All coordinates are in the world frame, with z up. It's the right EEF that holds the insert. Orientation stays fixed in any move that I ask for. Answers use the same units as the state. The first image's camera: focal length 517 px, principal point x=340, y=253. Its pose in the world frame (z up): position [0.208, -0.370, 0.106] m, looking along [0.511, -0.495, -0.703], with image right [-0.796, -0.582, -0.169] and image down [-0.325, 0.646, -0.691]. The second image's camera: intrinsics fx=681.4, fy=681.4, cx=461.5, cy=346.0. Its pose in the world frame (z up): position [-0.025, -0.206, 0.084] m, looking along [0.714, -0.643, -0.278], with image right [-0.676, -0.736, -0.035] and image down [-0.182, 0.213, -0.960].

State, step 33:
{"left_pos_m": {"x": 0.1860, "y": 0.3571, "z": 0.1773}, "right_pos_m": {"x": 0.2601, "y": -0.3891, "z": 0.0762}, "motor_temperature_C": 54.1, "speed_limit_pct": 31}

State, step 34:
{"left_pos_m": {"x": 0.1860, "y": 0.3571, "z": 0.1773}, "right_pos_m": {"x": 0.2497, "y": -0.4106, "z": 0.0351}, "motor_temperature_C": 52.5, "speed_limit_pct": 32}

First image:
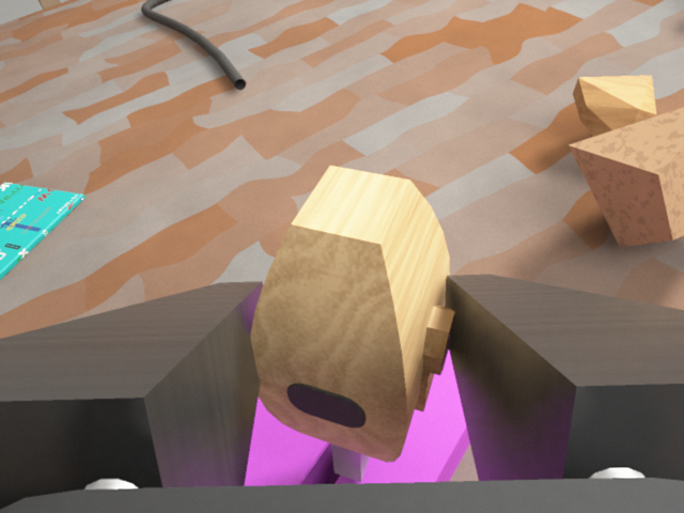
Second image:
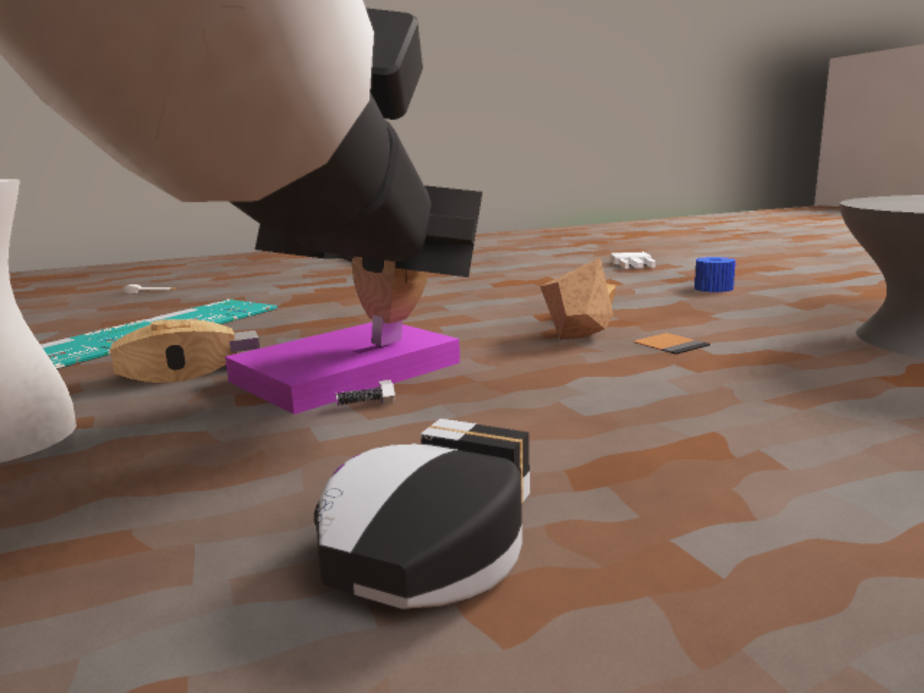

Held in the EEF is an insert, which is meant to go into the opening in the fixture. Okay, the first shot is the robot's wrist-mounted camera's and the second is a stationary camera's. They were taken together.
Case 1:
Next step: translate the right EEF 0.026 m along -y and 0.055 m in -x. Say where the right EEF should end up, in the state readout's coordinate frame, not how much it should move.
{"x": 0.1947, "y": -0.4366, "z": 0.0351}
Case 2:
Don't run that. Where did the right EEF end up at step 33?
{"x": 0.2601, "y": -0.3891, "z": 0.0762}
